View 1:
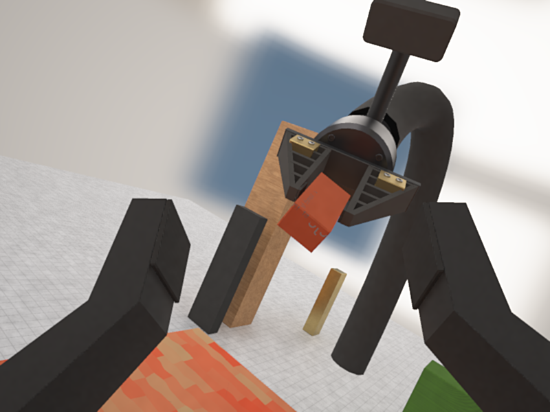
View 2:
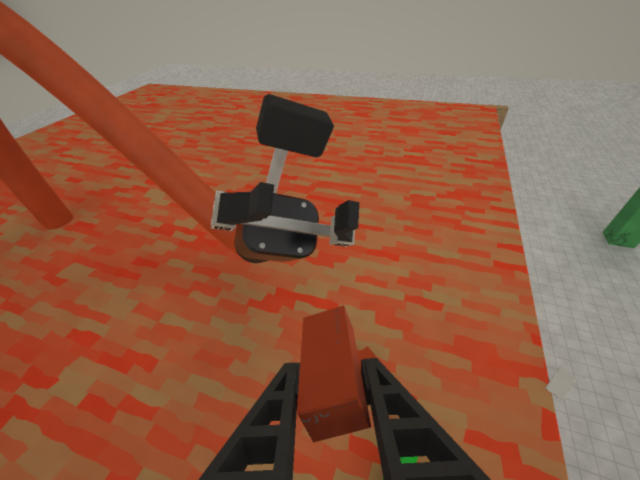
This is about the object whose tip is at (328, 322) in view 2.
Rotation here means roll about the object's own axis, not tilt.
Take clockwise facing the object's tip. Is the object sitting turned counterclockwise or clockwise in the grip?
clockwise
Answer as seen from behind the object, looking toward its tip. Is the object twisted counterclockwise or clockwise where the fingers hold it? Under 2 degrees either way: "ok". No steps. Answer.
counterclockwise
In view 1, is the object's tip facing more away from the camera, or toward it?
toward
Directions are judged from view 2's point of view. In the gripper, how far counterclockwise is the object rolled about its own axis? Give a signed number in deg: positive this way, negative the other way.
16.4
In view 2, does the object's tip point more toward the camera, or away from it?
away
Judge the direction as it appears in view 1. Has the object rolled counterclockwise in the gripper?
no
